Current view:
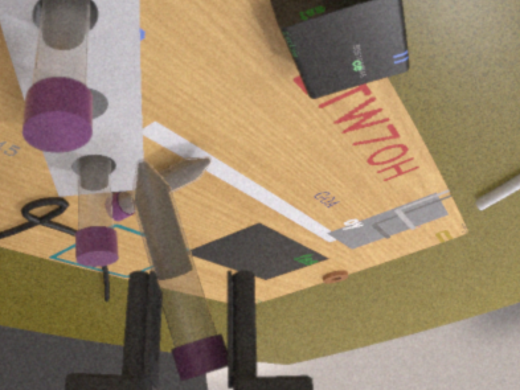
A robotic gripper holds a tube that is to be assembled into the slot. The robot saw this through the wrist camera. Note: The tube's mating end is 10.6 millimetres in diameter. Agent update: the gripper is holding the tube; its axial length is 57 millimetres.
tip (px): [141, 161]
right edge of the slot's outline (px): [108, 103]
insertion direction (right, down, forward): [-0.15, -0.92, 0.37]
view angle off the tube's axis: 64 deg
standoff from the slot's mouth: 14.9 mm
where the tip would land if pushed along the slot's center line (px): [138, 115]
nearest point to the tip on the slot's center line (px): [80, 151]
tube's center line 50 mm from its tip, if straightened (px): [160, 352]

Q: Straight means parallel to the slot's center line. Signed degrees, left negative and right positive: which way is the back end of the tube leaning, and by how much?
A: +11°

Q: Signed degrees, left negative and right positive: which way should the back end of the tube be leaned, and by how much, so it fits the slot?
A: -11°

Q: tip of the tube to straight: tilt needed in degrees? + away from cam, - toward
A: +5°

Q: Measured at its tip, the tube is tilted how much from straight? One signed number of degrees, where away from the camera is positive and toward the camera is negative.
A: -5°

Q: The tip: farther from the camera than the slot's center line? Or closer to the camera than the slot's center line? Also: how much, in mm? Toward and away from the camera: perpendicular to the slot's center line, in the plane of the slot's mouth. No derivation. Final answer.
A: farther, 5.9 mm

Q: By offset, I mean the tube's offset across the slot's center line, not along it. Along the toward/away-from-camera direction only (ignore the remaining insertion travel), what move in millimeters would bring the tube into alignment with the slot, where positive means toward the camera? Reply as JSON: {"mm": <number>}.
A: {"mm": 5.9}

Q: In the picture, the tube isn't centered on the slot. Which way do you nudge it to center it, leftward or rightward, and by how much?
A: Leftward, 15.6 mm
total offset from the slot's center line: 16.6 mm
